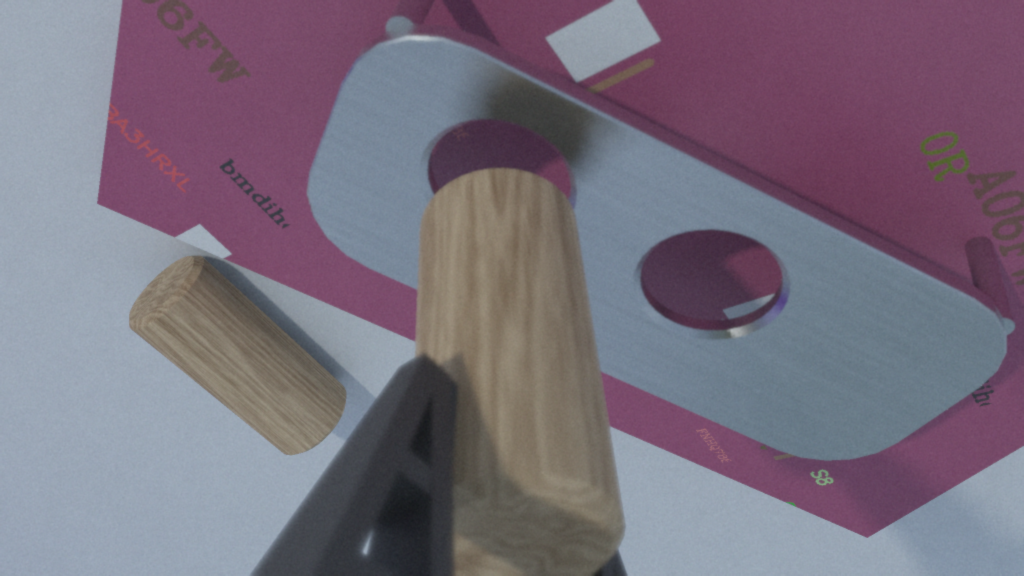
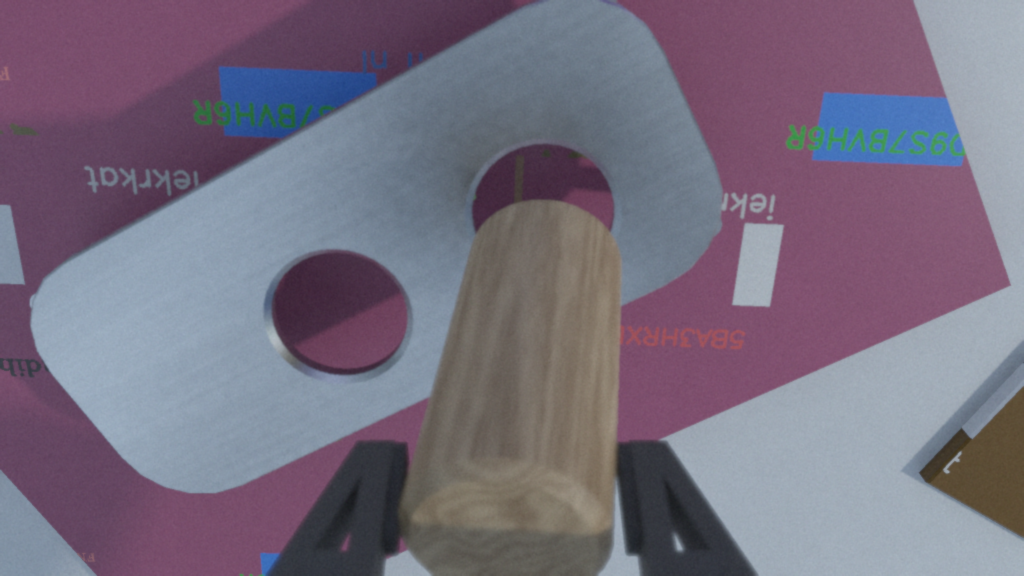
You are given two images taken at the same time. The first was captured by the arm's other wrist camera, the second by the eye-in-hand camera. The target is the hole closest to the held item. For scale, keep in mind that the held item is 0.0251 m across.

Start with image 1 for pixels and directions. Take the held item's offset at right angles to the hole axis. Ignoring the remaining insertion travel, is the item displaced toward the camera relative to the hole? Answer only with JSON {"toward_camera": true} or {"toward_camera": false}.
{"toward_camera": true}
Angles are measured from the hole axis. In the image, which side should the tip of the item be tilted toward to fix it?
Right
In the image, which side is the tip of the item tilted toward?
Left
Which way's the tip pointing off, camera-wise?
Away from the camera.
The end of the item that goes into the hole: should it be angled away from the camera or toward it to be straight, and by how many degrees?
Toward the camera, 5°
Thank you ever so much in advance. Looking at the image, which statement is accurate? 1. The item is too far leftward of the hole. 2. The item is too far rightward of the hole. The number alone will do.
2
